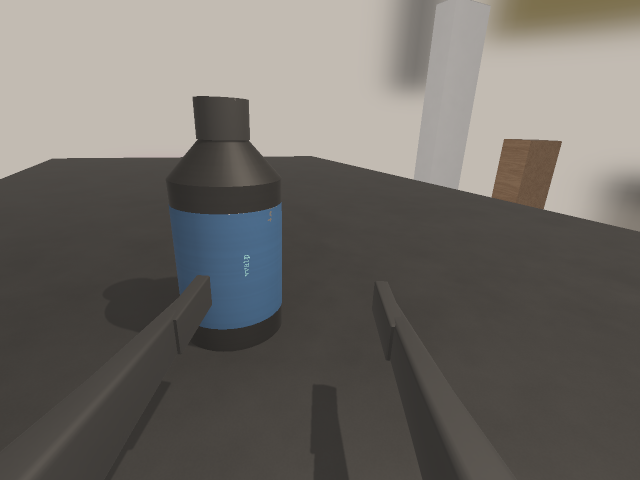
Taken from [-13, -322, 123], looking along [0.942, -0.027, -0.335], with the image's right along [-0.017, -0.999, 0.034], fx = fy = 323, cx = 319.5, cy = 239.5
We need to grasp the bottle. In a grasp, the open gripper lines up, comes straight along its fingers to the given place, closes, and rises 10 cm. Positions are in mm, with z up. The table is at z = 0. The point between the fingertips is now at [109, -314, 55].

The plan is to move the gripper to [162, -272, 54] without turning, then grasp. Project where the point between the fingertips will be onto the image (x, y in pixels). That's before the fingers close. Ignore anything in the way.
[224, 248]

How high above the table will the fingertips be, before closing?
54 mm

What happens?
It's held firmly, and lifts cleanly.

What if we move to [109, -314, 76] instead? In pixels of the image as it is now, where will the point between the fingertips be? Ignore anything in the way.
[291, 247]

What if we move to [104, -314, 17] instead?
[291, 374]

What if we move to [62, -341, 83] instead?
[381, 291]

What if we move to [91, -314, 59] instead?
[289, 307]

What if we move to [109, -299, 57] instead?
[255, 289]

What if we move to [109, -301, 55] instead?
[261, 292]

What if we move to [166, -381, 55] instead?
[409, 248]

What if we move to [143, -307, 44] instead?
[282, 280]
